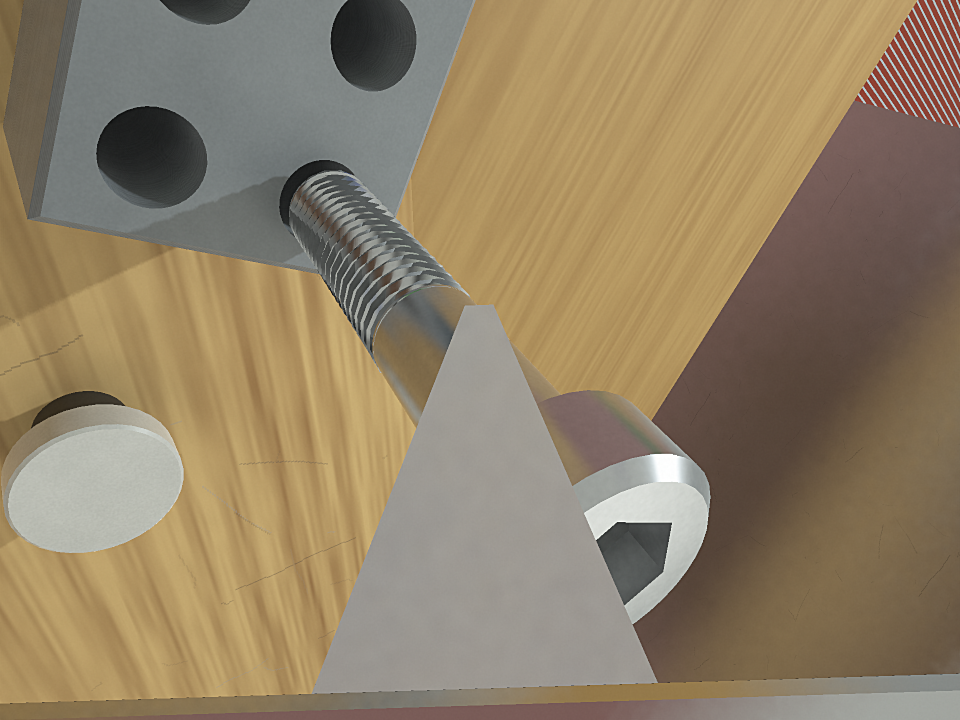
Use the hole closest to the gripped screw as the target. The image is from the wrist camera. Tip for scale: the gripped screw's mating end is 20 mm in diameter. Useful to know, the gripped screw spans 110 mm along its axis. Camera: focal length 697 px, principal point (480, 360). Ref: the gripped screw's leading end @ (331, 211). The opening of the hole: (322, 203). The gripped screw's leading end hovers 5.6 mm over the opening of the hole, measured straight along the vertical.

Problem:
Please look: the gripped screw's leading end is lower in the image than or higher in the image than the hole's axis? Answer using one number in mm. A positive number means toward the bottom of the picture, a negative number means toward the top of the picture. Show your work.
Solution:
Leading end at (331, 211), hole at (322, 203)
Gap along the axis ≈ 5.6 mm
Pushed straight in, it lands at (321, 203)
Its miss has a component of 0.3 px toward the top of the picture
Scale that way ≈ 4.1 px/mm
Offset = 0.3 / 4.1 = 0.1 mm
Answer: -0.1
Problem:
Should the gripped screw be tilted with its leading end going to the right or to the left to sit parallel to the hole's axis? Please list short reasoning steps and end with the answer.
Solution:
Leading end at (331, 211)
50 mm back along its center line: (412, 316)
If it were straight, that would be at (441, 307)
The difference has a component of 29.7 px to the left
At about 5.22 px/mm, that's 29.7 / 5.22 = 5.7 mm
Its rear end leans asin(5.7 / 50) = 7° that way, so its leading end points to the right
Answer: left
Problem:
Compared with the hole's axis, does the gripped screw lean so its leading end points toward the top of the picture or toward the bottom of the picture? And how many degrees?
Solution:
0°
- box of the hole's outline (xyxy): [279, 160, 362, 244]
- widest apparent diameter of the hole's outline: 87 px
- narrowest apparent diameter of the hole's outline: 80 px
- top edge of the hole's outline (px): (316, 160)
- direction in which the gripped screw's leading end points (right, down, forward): [-0.44, -0.52, 0.73]
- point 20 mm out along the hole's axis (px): (358, 234)
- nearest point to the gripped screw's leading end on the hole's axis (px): (331, 211)
